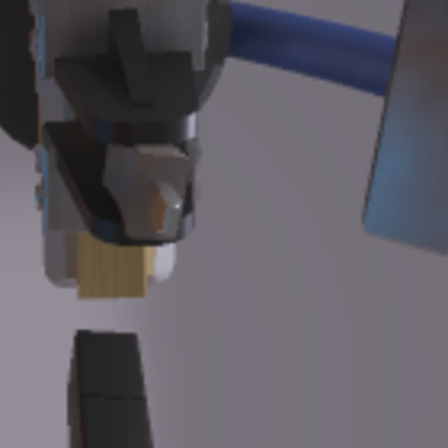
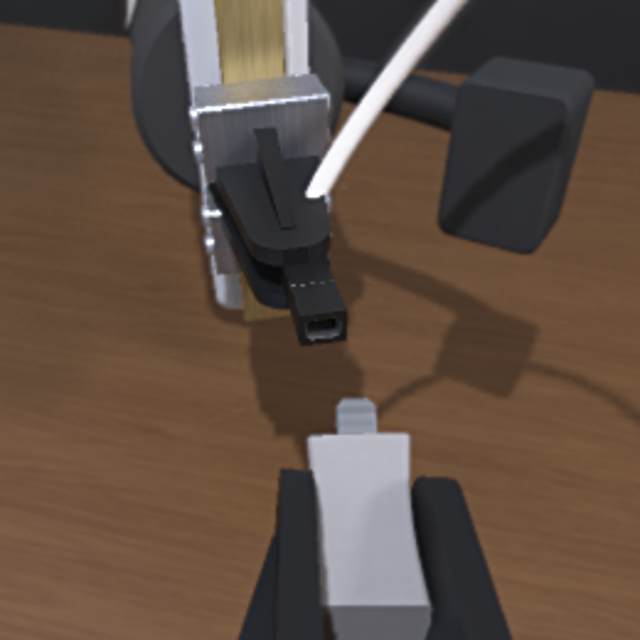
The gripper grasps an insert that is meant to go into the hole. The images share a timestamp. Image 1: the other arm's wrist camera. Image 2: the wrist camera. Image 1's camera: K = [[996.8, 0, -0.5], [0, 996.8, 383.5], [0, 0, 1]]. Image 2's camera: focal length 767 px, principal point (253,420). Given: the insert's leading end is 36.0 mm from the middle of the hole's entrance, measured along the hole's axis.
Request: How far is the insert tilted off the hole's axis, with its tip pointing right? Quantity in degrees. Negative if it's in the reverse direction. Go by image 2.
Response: 11
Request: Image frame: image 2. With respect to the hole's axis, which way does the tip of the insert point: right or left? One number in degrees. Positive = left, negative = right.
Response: -11
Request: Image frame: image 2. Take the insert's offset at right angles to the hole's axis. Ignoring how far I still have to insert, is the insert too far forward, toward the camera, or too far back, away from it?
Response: It's too far forward.
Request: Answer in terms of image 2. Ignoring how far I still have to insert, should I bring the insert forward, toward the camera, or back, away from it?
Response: I should bring it back.
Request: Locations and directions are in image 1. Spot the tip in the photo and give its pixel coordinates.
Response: (171,220)
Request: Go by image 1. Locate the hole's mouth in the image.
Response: (101,365)
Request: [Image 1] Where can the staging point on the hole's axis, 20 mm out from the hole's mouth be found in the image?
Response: (92,263)
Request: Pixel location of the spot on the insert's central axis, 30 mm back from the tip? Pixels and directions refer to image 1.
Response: (133,157)
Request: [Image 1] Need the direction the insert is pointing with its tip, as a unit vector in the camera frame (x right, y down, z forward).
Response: [0.05, 0.48, -0.87]
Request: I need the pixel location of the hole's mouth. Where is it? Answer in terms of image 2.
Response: (323,328)
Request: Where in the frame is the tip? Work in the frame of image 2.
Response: (355,404)
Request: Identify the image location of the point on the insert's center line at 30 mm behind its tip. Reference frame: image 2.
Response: (366,600)
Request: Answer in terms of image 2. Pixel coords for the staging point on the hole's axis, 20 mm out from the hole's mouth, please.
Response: (346,397)
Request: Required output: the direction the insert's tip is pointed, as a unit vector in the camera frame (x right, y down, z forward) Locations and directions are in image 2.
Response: [0.06, -0.69, 0.72]
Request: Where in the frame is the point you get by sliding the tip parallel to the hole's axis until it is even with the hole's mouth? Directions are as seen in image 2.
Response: (309,271)
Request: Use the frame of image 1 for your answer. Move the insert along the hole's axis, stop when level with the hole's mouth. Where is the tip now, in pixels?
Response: (208,389)
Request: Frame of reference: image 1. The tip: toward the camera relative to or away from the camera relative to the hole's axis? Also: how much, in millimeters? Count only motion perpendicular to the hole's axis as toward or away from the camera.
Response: away, 5.4 mm
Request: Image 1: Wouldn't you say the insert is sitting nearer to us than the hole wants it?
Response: No
